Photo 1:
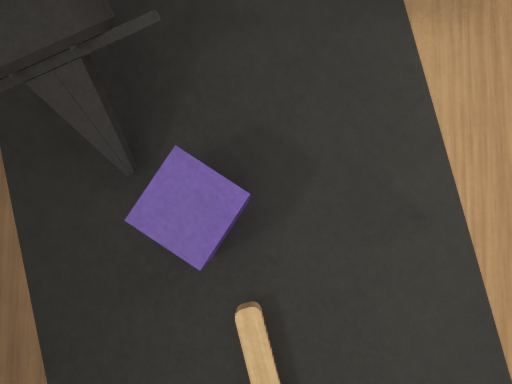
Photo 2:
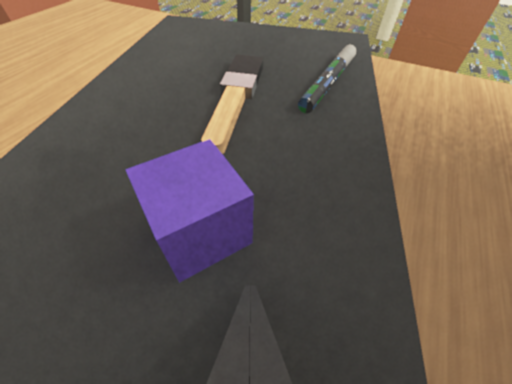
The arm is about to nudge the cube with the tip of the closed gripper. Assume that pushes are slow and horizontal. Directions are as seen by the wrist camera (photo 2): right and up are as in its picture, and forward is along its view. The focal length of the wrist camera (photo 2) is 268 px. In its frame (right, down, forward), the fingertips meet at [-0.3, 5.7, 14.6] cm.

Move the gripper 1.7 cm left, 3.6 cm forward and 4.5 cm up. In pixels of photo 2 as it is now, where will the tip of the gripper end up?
[225, 209]

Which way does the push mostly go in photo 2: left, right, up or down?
up

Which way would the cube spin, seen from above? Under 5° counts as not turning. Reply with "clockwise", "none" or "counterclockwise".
counterclockwise

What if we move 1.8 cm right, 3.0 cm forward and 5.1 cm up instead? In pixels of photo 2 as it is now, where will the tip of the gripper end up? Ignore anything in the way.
[278, 199]

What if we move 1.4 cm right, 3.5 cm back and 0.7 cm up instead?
[281, 312]
